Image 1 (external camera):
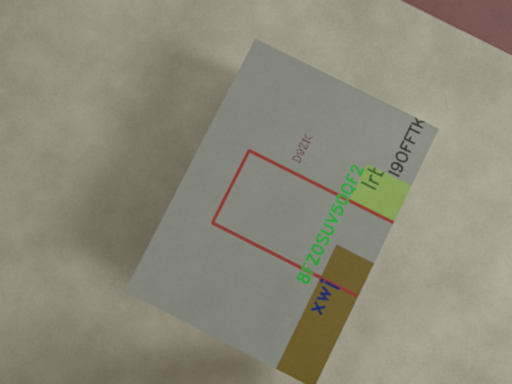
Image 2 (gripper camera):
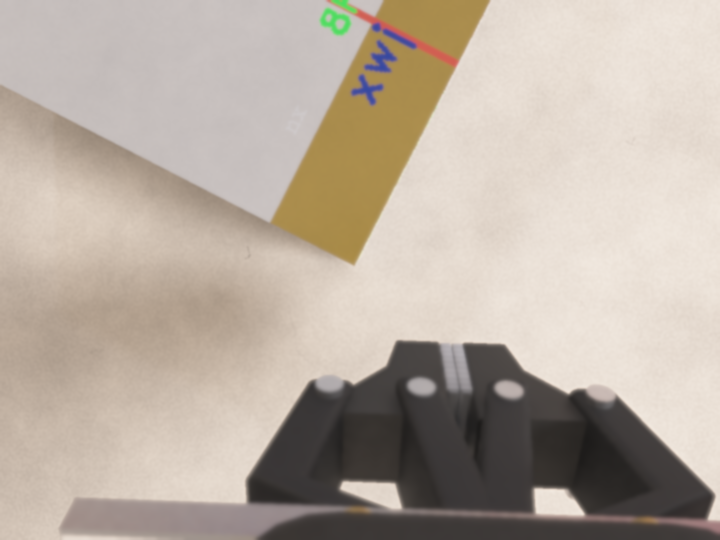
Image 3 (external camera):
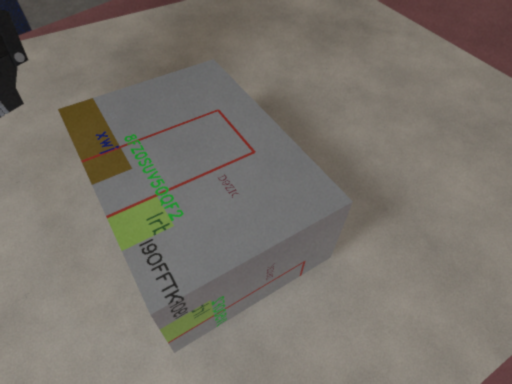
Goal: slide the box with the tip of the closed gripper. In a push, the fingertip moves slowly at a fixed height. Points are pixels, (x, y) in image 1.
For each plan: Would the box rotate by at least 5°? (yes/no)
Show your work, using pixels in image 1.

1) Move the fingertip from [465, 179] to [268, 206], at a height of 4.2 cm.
Center of mass: [280, 209]
Looking along the push, its line passes 0.2 cm right of the center of mass.
The fingertip meets that side 35° from head-on, so it slides along it, and the force ends up right of the center of mass.
That turns it counterclockwise.
Answer: yes
